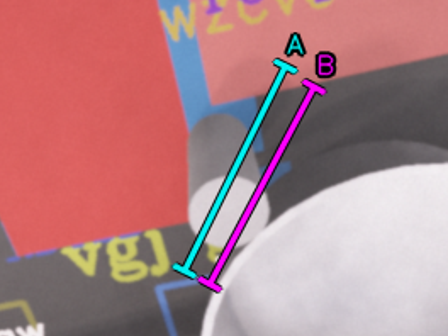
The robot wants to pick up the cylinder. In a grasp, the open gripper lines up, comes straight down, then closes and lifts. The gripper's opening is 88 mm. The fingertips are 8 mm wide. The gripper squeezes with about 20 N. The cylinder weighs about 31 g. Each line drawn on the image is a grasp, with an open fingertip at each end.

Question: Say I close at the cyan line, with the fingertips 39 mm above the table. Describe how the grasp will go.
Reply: It's held firmly, and lifts cleanly.
